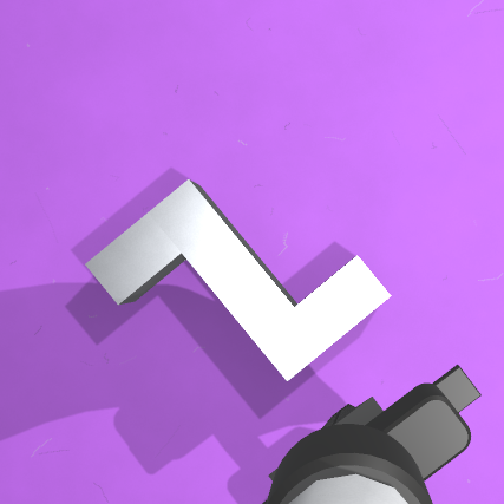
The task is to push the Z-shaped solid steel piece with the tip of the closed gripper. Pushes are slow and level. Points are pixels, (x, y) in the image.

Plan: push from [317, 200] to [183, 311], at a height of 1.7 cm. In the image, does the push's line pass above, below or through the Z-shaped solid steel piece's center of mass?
Above it

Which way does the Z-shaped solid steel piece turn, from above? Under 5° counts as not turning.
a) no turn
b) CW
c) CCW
c
